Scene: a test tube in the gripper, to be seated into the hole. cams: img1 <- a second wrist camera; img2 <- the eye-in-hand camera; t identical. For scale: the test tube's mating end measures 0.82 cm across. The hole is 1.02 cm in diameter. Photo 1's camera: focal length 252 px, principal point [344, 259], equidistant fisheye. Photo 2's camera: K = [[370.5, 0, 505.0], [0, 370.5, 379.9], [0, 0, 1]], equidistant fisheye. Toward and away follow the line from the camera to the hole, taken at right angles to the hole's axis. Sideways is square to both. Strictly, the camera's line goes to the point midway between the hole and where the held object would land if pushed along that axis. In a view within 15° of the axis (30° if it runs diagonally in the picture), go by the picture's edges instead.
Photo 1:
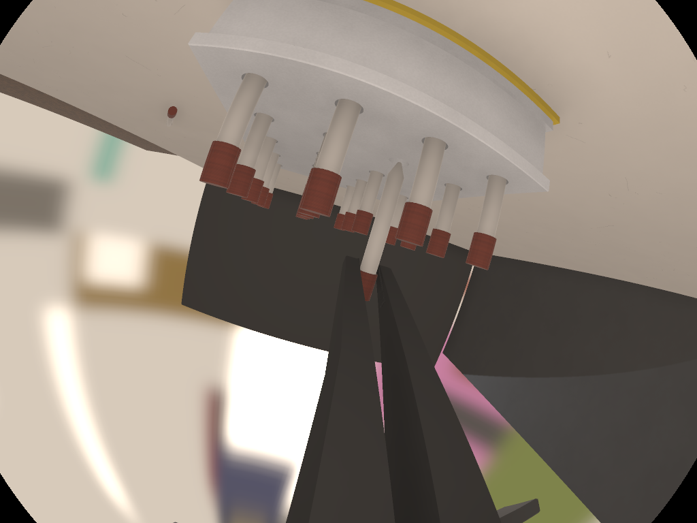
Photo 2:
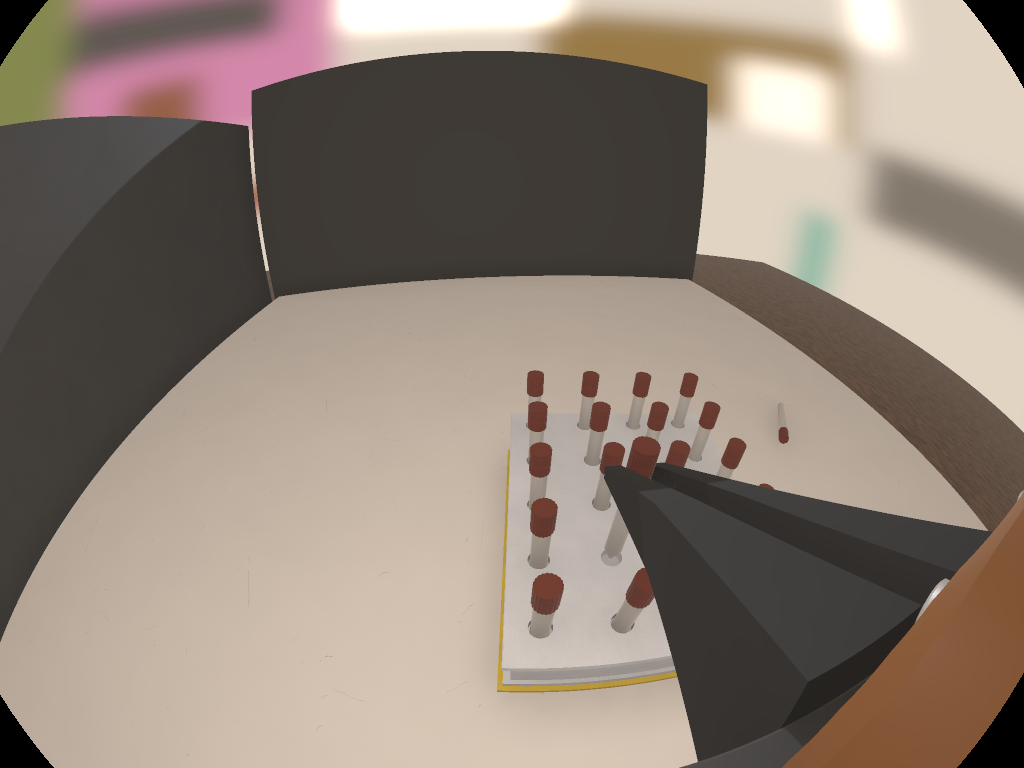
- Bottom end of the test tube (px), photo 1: [399, 162]
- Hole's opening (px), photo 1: [398, 161]
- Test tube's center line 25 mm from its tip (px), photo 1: [386, 209]
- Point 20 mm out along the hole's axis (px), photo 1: [388, 199]
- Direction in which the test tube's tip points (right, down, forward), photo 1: [0.29, -0.95, -0.09]
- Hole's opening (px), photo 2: [611, 557]
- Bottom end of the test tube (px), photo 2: [610, 556]
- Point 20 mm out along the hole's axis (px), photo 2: [620, 532]
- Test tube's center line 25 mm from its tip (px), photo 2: [621, 525]
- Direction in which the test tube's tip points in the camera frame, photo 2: [0.01, 0.86, 0.51]
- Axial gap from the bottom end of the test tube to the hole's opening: 0.2 mm
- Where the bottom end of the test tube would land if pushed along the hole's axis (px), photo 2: [610, 556]
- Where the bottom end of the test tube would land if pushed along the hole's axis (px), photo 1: [399, 162]
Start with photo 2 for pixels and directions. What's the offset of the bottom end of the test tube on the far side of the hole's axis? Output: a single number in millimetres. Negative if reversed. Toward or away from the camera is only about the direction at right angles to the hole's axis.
0.0
